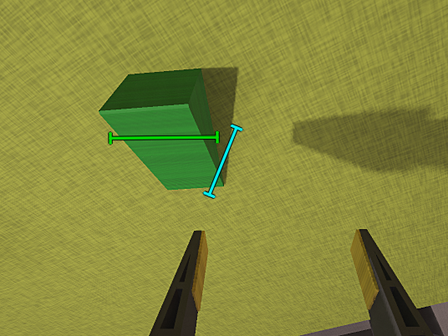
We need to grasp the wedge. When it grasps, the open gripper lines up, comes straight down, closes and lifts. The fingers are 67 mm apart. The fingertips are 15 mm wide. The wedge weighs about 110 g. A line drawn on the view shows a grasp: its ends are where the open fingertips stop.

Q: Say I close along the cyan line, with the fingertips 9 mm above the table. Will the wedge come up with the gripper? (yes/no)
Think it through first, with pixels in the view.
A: Open fingertips: (209, 194) and (236, 127)
Way in: clear.
The fingers overlap it by 12 mm from their tips.
They meet a corner or a slope.
That's too steep for friction to hold.
Answer: no
